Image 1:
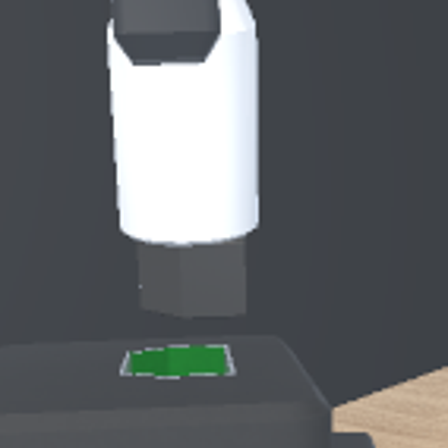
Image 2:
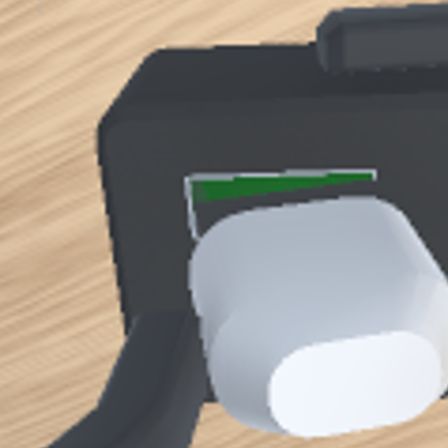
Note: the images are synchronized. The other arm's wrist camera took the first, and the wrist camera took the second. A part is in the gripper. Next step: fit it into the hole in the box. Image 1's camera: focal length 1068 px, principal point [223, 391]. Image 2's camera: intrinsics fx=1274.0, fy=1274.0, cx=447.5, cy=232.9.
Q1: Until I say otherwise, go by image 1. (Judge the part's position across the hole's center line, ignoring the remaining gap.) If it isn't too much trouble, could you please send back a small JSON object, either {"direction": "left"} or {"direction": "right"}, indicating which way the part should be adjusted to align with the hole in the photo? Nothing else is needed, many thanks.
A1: {"direction": "left"}

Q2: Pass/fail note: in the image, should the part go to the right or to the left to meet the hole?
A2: To the left

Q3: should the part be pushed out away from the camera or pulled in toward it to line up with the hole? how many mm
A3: pushed out away from the camera, 1.8 mm

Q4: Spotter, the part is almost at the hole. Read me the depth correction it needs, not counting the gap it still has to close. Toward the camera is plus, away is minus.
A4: -1.8 mm

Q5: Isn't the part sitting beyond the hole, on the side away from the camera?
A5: No

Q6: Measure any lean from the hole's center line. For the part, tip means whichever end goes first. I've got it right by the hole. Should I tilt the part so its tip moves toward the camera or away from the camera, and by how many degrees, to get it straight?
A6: Tip toward the camera, 14°

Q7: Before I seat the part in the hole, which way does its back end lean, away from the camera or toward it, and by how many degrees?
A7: Toward the camera, by 14 degrees.

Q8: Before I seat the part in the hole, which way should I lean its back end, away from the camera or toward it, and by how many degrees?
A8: Away from the camera, by 14 degrees.
